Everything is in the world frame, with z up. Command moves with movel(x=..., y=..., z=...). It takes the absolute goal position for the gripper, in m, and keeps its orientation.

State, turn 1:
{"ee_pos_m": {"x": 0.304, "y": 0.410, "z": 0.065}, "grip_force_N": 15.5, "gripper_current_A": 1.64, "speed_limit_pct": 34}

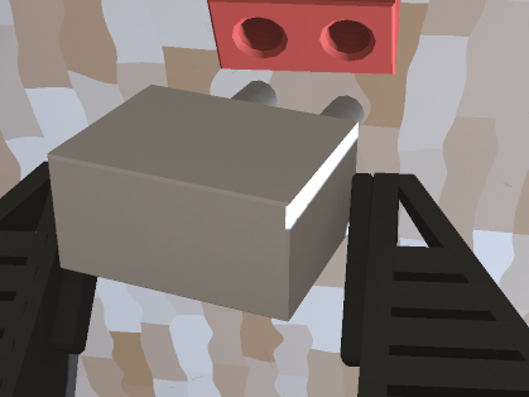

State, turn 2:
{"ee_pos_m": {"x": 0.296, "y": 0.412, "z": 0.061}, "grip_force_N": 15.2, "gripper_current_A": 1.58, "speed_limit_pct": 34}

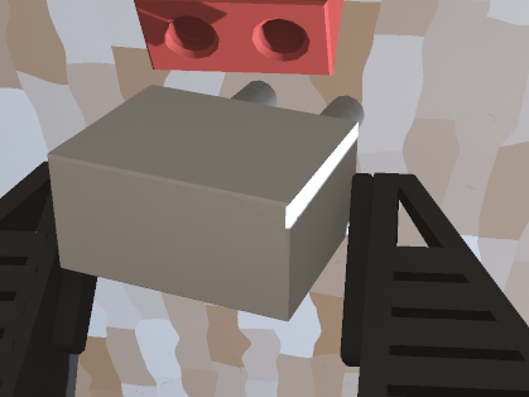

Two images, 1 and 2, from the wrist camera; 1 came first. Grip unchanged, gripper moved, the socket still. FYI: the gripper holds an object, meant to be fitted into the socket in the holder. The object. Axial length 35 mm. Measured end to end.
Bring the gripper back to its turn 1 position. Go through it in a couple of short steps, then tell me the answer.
Now at {"x": 0.296, "y": 0.412, "z": 0.061}
Move by {"x": 0.008, "y": -0.002, "z": 0.004}
x: 0.296 + 0.008 = 0.304
y: 0.412 - 0.002 = 0.410
z: 0.061 + 0.004 = 0.065
Final answer: movel(x=0.304, y=0.410, z=0.065)
